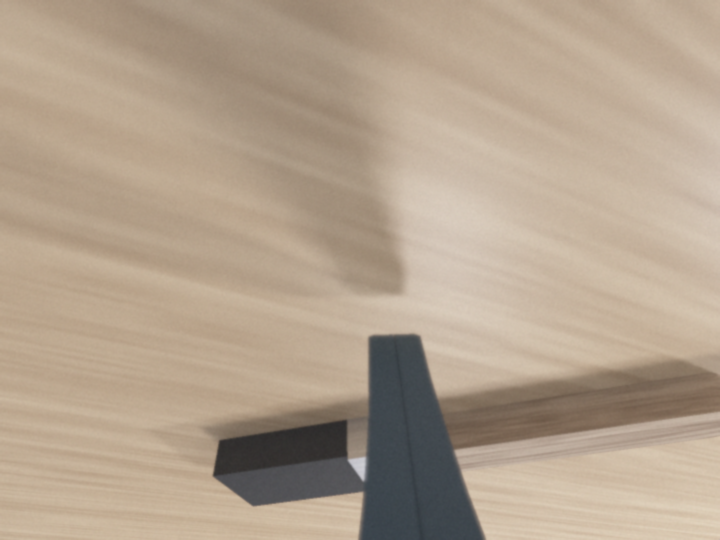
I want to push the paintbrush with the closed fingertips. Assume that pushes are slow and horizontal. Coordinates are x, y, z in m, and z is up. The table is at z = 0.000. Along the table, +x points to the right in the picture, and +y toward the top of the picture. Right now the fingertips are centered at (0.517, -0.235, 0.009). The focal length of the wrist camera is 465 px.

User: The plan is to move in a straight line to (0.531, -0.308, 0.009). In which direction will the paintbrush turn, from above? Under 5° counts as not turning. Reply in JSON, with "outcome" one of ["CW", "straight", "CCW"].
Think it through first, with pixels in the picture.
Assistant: The push goes from (393, 340) to (422, 466).
In the picture, it goes mostly down.
The center of mass is at (436, 446). Projected to the push's height, it's at (437, 453).
The push's line passes left of the center of mass.
Pushing down, left of the center of mass, turns it counterclockwise.
Answer: {"outcome": "CCW"}

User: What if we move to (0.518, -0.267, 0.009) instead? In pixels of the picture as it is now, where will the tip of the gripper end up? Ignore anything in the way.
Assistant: (389, 409)
